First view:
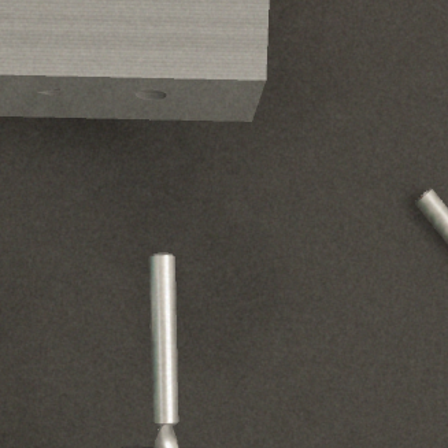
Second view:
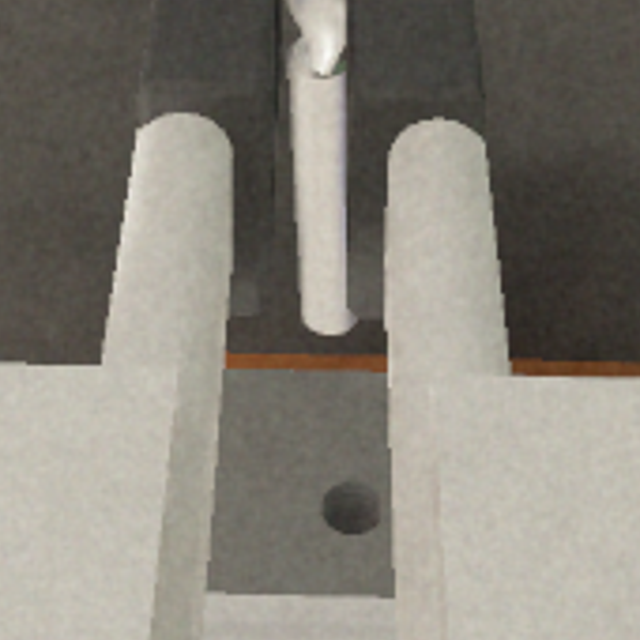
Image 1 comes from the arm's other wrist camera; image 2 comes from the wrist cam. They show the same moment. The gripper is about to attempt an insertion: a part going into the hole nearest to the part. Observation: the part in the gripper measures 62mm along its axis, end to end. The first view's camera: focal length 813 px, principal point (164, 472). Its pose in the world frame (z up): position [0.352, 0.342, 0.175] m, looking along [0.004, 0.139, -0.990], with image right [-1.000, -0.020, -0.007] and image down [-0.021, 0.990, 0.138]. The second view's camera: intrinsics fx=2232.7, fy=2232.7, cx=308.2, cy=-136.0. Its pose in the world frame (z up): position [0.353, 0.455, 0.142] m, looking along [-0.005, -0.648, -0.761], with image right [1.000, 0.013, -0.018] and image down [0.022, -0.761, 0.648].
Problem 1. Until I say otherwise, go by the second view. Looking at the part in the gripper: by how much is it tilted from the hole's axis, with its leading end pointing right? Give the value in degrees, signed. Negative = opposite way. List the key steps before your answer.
Leading end at (331, 314)
30 mm back along its center line: (319, 25)
If it were straight, that would be at (341, 19)
The difference has a component of 20.9 px left
At about 15.6 px/mm, that's 20.9 / 15.6 = 1.3 mm
Its tail end leans asin(1.3 / 30) = 2° that way, so its leading end points right
Final answer: 2
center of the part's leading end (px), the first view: (161, 254)
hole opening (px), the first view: (151, 95)
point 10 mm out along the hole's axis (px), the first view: (149, 160)
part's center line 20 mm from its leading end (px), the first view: (164, 378)
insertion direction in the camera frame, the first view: [0.02, -0.99, -0.14]
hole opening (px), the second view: (352, 507)
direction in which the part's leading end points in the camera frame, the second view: [0.03, 0.75, 0.66]
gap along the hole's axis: 24.6 mm
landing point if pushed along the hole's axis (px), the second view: (324, 507)
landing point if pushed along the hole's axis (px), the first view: (165, 95)
